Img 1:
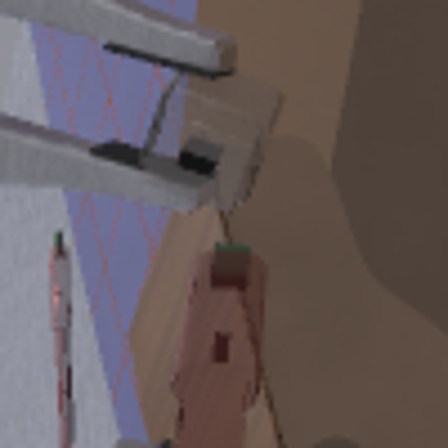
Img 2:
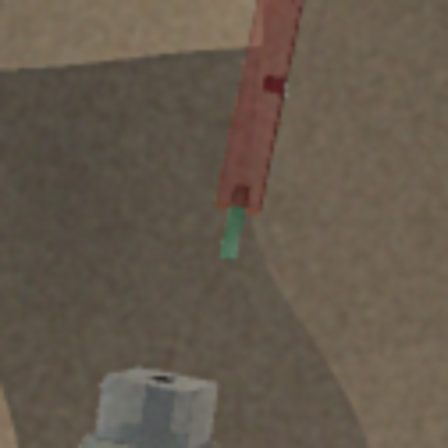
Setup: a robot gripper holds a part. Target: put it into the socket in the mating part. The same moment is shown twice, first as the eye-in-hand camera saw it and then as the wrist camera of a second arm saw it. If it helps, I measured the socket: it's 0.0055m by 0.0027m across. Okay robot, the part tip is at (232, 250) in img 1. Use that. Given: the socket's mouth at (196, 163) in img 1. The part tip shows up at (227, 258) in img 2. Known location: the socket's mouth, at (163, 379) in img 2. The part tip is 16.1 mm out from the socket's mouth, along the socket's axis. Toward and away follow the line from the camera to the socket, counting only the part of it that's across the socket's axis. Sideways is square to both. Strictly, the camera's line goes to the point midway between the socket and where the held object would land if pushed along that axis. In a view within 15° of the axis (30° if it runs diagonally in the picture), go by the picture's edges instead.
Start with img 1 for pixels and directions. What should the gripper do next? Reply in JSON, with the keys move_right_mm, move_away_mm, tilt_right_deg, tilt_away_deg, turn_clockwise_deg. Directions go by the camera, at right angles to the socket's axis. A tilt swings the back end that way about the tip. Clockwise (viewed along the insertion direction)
{"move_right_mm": -9.3, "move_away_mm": -3.3, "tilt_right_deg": -5, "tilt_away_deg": -1, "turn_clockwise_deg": 15}
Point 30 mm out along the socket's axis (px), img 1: (158, 241)
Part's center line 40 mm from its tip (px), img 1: (214, 403)
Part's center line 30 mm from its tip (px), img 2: (272, 40)
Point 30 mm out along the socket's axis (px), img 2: (201, 142)
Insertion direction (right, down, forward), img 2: [-0.16, 0.99, 0.01]
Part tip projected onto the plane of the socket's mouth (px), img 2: (208, 378)
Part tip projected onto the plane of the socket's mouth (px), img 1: (247, 208)
